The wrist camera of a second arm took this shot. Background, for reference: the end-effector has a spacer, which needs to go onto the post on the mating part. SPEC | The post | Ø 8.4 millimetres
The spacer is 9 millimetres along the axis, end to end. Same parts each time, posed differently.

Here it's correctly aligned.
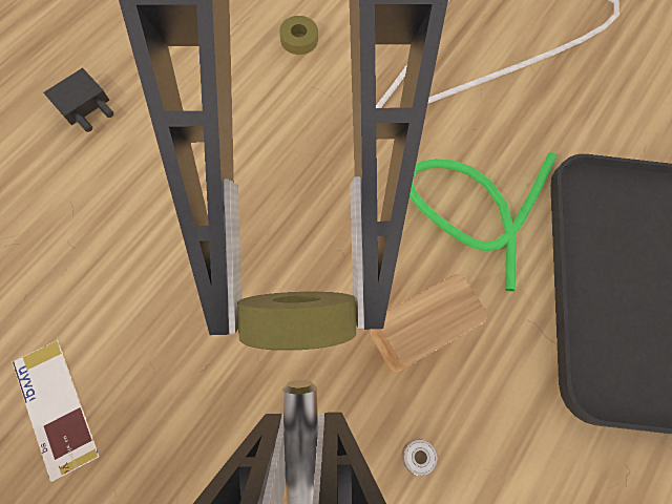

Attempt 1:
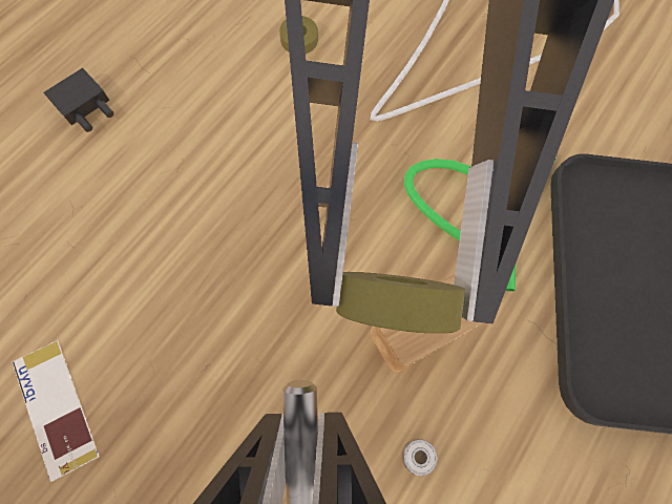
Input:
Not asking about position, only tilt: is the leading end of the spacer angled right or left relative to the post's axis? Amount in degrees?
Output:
left, 8°
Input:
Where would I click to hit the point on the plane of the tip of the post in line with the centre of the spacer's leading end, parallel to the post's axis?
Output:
x=398, y=389
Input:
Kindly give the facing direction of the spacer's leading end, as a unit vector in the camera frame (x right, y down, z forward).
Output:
[-0.12, 0.99, 0.04]

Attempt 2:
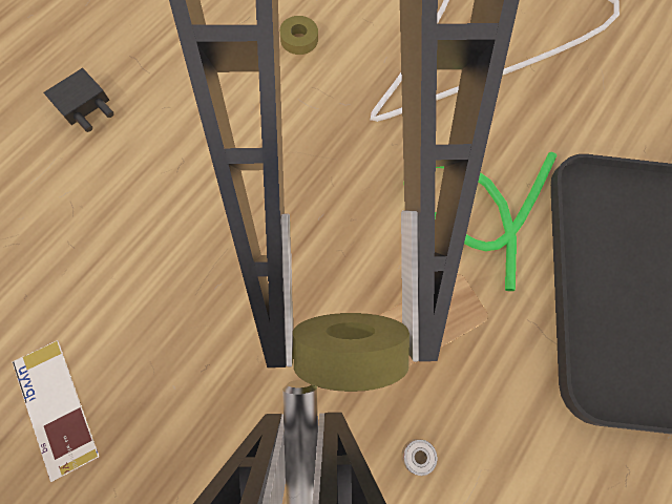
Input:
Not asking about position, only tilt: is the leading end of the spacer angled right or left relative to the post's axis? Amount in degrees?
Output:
left, 1°
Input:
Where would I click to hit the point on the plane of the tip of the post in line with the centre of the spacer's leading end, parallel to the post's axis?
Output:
x=351, y=380
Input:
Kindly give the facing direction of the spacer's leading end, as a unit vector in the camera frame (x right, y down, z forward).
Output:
[0.01, 0.98, 0.18]

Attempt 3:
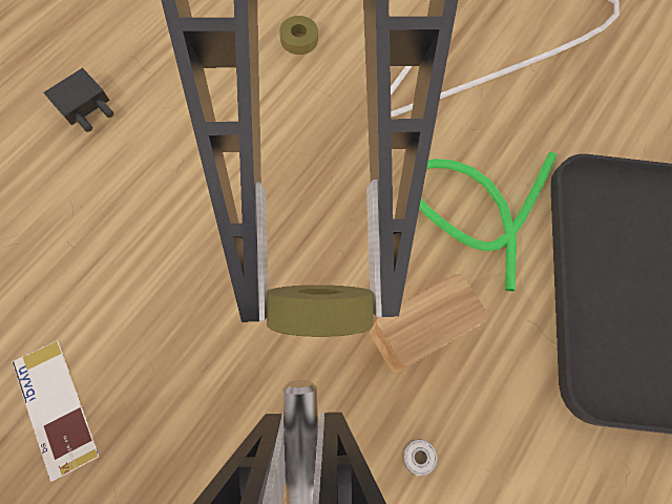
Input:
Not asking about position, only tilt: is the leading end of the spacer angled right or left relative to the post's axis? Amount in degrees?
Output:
left, 2°
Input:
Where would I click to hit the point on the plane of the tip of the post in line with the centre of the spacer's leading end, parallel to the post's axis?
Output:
x=321, y=369
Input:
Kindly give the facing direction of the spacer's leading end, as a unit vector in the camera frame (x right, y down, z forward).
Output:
[-0.01, 1.00, 0.05]

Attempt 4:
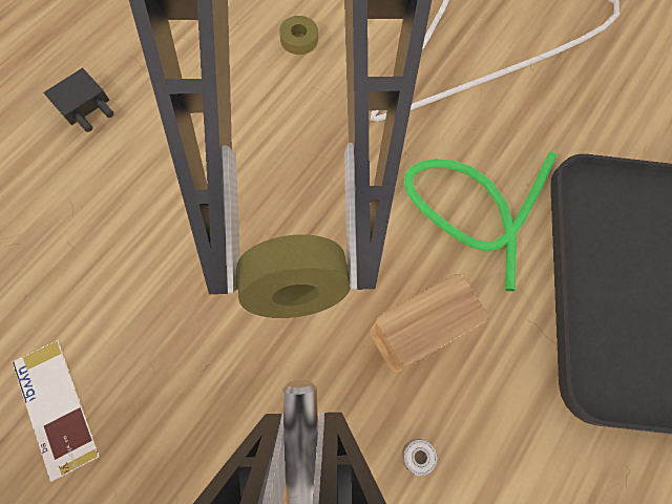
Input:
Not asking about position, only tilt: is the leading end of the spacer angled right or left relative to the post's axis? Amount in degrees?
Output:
right, 5°
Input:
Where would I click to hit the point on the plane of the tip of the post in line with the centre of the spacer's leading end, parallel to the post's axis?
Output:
x=298, y=377
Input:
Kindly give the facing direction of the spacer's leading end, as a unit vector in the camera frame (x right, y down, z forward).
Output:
[0.16, 0.85, -0.50]
